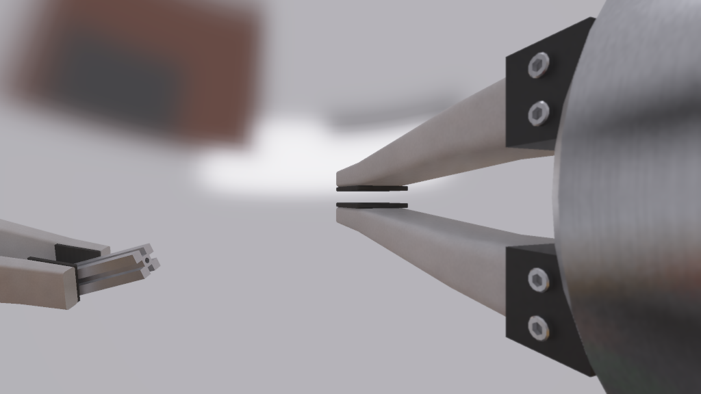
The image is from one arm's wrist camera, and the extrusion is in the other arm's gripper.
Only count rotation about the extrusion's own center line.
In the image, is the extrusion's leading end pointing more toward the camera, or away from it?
Toward
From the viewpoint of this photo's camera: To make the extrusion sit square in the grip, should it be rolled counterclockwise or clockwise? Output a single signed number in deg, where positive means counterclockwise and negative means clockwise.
0
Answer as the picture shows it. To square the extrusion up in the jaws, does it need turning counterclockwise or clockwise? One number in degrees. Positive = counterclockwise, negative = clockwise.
0
